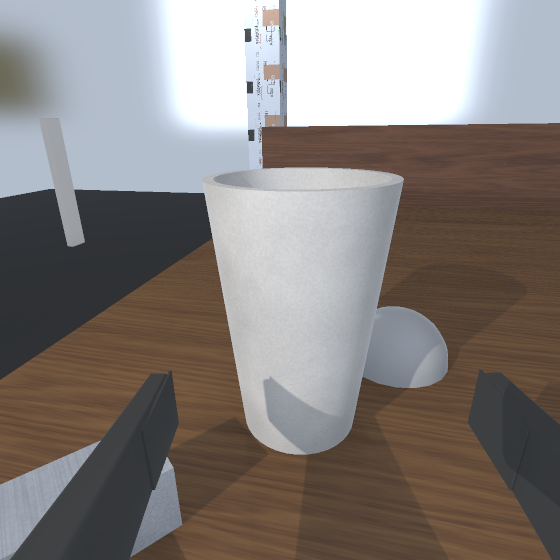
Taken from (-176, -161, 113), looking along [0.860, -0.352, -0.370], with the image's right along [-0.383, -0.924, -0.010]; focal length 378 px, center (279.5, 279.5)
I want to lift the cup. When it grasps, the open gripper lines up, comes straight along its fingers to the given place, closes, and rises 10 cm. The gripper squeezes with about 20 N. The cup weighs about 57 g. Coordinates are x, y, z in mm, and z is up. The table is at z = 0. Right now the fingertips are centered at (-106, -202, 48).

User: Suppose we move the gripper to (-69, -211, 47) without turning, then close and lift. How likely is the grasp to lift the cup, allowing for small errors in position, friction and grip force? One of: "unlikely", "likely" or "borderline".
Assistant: borderline

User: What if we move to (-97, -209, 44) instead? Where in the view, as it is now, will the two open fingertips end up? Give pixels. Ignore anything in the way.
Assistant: (195, 385) and (462, 385)

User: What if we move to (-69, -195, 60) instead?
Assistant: (133, 306) and (371, 305)

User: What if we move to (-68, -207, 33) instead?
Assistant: (178, 365) and (391, 365)

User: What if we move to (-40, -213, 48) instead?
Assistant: (179, 296) and (363, 295)

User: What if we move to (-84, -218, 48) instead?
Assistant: (216, 344) and (455, 343)

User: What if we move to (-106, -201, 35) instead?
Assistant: (177, 435) and (462, 435)

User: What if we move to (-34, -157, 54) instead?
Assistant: (24, 301) and (229, 299)

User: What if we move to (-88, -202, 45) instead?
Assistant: (168, 370) and (424, 370)
